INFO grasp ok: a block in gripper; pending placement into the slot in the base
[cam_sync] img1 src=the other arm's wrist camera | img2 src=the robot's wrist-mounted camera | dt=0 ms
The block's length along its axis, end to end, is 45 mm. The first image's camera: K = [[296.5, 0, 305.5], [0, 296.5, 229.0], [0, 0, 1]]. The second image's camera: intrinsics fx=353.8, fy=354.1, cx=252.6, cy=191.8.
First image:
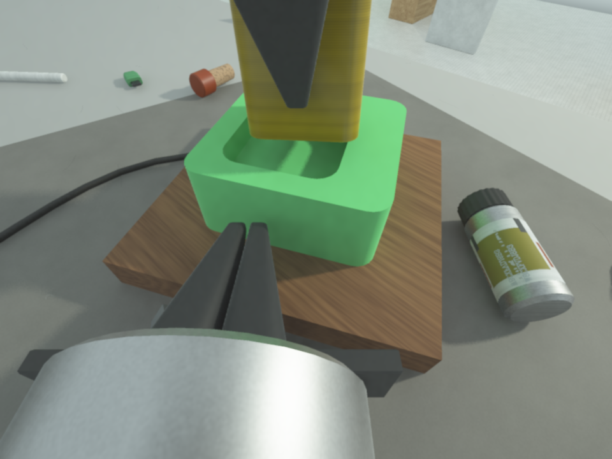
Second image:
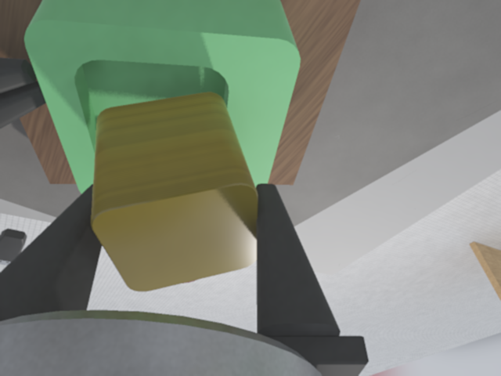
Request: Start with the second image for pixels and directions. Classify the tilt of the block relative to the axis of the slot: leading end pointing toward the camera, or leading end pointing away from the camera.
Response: away
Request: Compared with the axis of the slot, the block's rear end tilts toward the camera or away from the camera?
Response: toward
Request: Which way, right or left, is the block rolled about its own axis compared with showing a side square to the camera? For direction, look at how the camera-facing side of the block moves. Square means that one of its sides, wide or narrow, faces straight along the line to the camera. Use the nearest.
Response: left
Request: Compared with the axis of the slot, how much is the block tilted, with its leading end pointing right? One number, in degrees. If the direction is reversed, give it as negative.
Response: -7
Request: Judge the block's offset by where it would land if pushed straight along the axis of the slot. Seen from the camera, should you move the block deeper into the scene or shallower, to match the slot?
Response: Shallower
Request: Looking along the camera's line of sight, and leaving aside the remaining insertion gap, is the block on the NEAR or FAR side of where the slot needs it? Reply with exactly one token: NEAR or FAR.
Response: FAR
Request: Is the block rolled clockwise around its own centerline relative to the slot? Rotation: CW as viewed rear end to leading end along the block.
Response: no
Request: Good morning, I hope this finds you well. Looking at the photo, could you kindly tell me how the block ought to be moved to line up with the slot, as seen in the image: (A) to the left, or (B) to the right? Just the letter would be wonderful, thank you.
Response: A
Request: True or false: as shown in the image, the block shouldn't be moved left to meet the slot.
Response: False
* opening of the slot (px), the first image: (291, 135)
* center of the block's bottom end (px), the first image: (308, 119)
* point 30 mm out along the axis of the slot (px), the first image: (290, 66)
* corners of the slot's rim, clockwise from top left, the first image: (260, 100), (356, 117), (333, 183), (214, 158)
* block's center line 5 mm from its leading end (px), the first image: (308, 107)
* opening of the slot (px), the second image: (157, 124)
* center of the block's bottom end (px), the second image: (171, 148)
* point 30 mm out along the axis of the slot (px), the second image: (153, 185)
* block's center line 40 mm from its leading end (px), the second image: (185, 230)
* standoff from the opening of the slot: 7 mm
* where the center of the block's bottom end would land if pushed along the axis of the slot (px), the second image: (172, 136)
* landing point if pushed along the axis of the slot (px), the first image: (307, 132)
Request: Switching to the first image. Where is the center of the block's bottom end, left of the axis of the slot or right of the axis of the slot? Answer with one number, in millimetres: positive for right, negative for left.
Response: +7
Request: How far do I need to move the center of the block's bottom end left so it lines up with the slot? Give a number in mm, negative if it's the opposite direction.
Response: +7
